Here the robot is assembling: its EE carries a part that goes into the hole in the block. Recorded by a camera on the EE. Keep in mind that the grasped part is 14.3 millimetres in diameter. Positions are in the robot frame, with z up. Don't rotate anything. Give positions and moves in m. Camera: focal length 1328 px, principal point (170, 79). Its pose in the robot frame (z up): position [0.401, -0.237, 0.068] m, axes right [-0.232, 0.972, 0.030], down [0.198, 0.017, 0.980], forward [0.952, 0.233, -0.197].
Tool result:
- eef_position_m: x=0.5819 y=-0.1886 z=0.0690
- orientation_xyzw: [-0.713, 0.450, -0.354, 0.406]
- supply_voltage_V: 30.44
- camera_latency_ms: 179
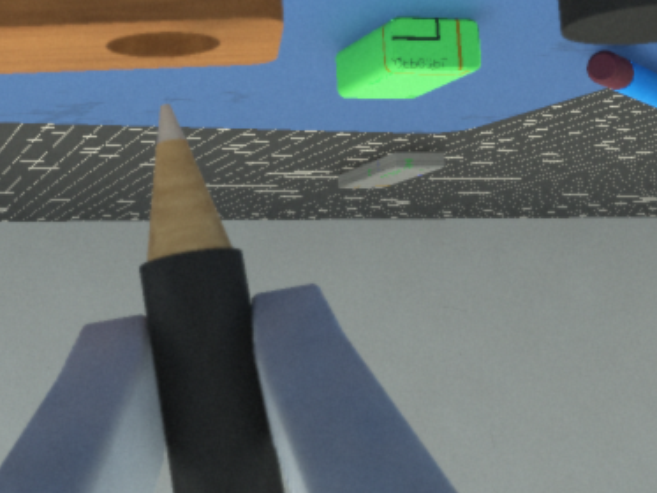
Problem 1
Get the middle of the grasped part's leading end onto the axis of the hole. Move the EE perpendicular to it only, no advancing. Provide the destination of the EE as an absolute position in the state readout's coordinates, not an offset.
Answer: x=0.5799 y=-0.1891 z=0.0690

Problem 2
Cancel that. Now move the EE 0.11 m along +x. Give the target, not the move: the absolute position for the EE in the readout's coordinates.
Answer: x=0.6919 y=-0.1886 z=0.0690
